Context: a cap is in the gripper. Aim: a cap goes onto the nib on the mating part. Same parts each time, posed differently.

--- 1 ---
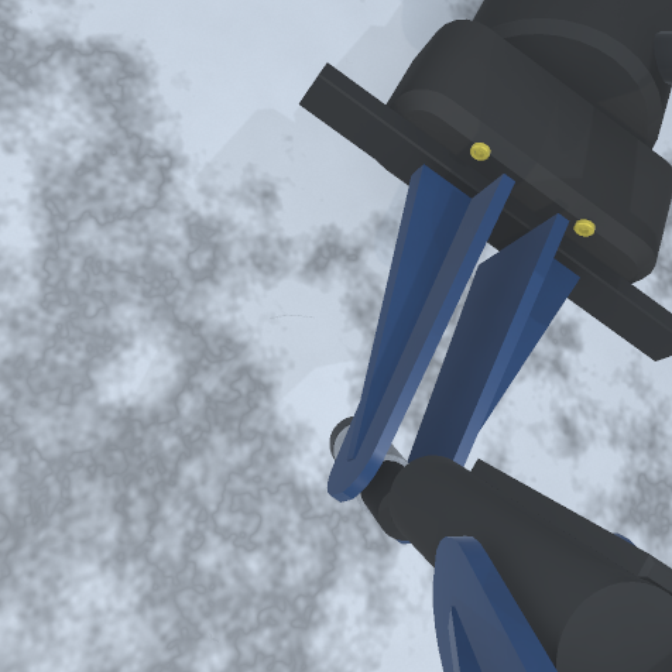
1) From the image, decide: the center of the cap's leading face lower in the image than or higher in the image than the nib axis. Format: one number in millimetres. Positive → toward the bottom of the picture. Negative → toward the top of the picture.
-9

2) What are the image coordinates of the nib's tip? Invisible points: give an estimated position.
(419, 534)

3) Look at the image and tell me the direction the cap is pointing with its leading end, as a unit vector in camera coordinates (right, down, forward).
[-0.14, 0.03, 0.99]

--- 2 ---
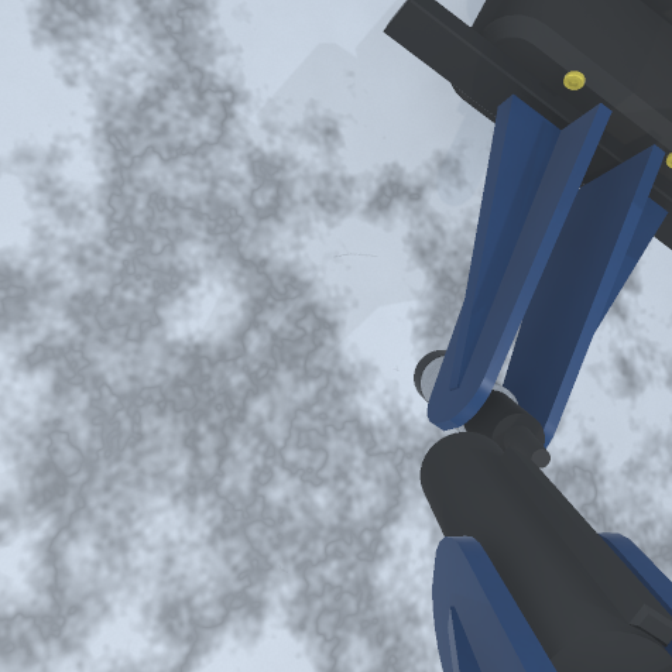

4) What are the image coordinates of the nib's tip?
(541, 458)

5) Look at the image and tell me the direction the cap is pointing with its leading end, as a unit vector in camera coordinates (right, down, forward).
[0.00, -0.13, 0.99]

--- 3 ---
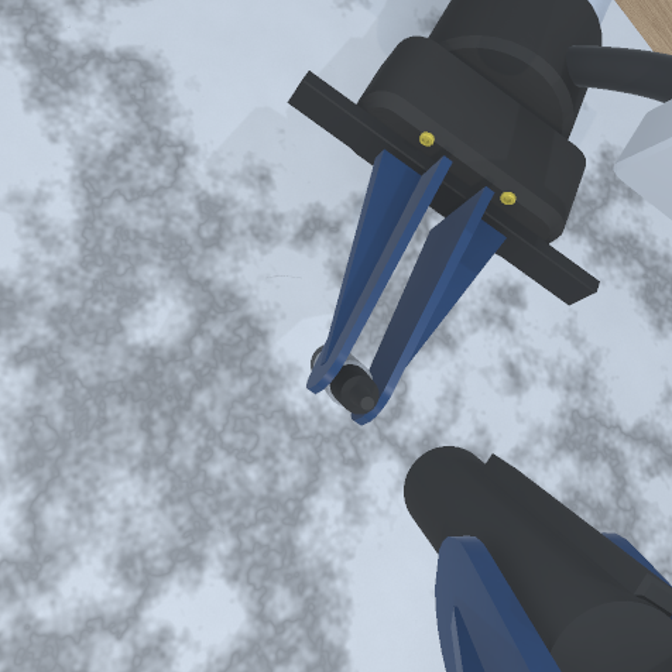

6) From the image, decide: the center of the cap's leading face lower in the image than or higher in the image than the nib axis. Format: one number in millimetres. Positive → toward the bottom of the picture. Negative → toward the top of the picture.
0

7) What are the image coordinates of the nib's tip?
(367, 403)

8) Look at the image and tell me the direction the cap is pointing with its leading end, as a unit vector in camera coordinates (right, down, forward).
[-0.07, -0.03, 1.00]
